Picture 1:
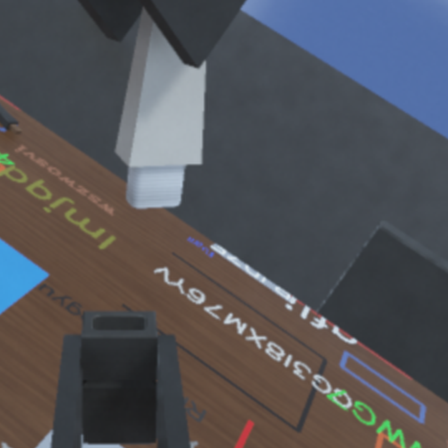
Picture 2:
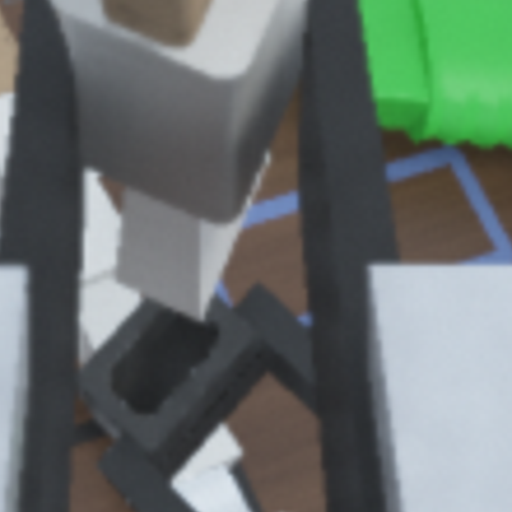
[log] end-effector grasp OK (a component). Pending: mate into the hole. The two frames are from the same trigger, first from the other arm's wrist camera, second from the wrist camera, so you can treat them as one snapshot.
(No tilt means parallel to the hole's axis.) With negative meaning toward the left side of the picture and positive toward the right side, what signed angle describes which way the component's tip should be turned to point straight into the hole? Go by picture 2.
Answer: +3°
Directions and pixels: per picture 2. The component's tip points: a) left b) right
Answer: a
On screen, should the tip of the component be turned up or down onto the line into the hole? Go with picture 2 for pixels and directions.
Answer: up
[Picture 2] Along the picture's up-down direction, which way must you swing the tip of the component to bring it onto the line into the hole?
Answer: Upward
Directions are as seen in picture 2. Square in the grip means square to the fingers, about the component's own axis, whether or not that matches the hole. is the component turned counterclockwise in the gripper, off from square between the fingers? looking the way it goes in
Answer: no
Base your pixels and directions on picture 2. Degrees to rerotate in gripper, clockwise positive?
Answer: -24°
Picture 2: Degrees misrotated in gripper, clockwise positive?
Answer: +24°
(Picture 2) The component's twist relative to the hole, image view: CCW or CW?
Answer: CCW
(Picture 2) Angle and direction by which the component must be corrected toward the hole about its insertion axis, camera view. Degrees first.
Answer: 20° clockwise
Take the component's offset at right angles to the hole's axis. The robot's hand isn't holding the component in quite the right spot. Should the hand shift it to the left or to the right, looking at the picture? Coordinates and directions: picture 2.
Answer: It should shift it to the left.
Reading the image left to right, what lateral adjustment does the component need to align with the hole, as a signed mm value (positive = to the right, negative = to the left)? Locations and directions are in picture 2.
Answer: -3.8 mm
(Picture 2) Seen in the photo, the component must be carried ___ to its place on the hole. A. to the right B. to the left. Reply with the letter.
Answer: B
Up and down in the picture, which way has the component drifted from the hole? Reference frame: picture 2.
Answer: Up
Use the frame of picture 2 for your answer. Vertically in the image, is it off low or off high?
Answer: High
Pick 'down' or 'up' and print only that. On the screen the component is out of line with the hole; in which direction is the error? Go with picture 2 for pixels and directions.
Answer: up
